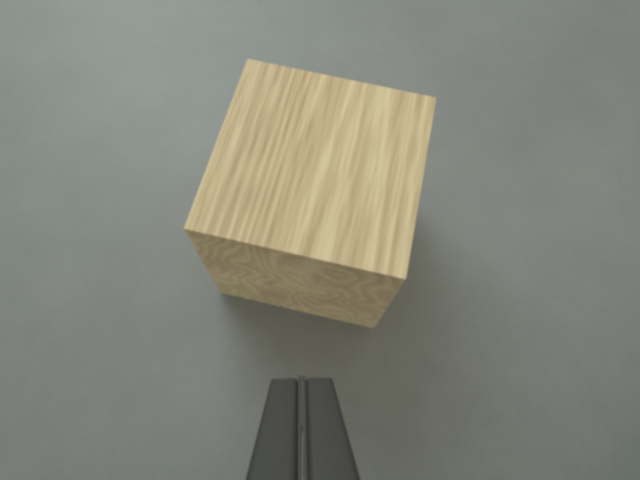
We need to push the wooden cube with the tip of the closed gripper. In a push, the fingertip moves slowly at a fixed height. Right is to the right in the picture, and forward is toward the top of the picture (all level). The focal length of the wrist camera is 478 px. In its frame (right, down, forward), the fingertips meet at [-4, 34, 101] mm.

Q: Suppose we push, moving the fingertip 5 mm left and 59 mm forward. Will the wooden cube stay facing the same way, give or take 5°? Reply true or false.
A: false

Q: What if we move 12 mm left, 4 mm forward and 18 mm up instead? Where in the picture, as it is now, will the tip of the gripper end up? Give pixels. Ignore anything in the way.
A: [235, 370]

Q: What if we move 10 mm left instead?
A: [253, 402]
